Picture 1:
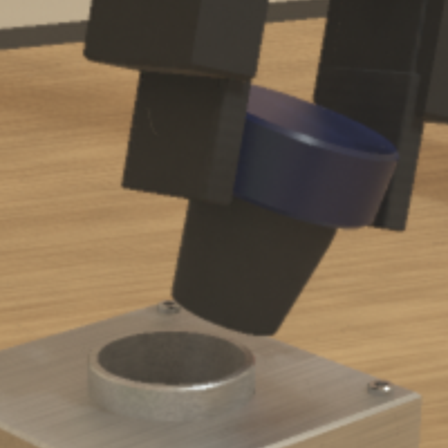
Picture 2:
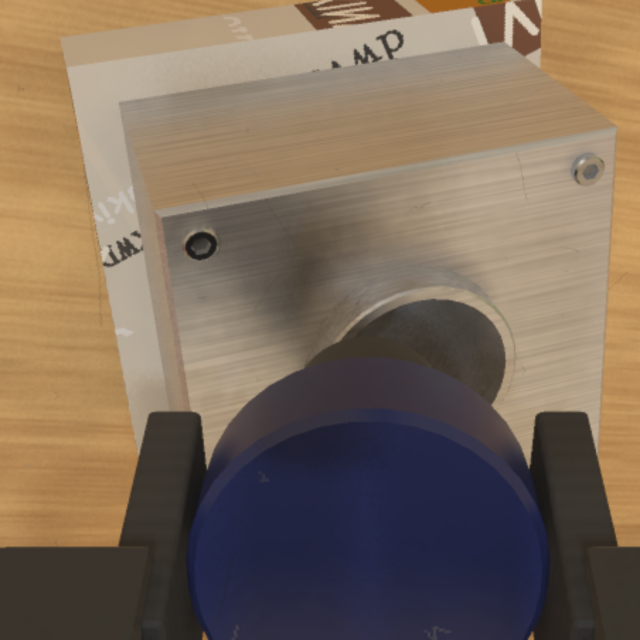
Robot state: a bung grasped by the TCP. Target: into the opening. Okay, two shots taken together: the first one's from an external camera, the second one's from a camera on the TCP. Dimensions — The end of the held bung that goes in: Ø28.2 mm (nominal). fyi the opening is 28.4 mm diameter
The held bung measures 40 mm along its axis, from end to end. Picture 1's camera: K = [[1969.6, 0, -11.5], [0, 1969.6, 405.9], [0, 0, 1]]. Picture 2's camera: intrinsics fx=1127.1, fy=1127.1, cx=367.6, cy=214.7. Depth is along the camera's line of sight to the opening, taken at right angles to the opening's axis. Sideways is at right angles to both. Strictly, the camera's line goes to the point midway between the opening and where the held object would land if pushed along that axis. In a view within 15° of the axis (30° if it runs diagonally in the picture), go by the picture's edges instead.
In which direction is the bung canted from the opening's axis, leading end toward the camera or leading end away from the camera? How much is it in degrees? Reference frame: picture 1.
toward, 4°
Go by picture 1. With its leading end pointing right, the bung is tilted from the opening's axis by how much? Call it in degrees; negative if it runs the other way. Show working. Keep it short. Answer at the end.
Leading end at x=224, y=311
30 mm back along its center line: x=280, y=166
If it were straight, that would be at x=226, y=159
The difference has a component of 54.3 px right
At about 5.43 px/mm, that's 54.3 / 5.43 = 10.0 mm
Its rear end leans asin(10.0 / 30) = 19° that way, so its leading end points left
So: -19
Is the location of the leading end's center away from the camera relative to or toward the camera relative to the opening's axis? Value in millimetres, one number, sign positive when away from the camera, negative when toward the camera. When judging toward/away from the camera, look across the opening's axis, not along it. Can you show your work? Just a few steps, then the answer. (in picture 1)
Picture 1: leading end at x=224, y=311, opening at x=171, y=357
Picture 2: leading end at x=368, y=406, opening at x=419, y=380
Let g be the gap along the axis, d the offset away from picture 1's camera, and s the offset to the right in picture 1
s ≈ 10.0 mm
In picture 1 it looks 8.7 mm out along the axis: 0.93 g + 0.36 d - 0.01 s = 8.7
In picture 2 it looks -8.1 mm across the axis (right is positive): -0.91 d - 0.41 s = -8.1
Solving: g = 7.8 mm, d = 4.4 mm
So: 4.4
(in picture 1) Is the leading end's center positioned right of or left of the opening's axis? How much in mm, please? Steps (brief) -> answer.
Leading end at x=224, y=311, opening at x=171, y=357
Gap along the axis ≈ 7.7 mm
Pushed straight in, it lands at x=223, y=349
Its miss has a component of 52.2 px right
Scale that way ≈ 5.24 px/mm
Offset = 52.2 / 5.24 = 10.0 mm
So: right, 10.0 mm
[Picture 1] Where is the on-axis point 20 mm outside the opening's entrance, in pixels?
x=171, y=257
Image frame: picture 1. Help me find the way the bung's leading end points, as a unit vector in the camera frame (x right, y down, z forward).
[-0.31, 0.89, 0.34]
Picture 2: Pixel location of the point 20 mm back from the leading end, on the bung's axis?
x=368, y=480
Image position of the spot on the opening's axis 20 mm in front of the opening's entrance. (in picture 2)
x=468, y=462
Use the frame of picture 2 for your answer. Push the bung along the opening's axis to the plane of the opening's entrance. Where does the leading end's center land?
x=352, y=376
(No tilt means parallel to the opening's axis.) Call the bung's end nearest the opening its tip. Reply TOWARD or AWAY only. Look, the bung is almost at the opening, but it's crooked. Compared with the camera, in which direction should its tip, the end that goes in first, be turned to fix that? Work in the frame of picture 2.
TOWARD
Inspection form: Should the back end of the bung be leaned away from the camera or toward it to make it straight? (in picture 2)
The back end should be leaned 16° away from the camera.
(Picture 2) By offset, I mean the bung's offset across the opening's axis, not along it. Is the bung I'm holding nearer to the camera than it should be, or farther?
It's nearer than it should be.
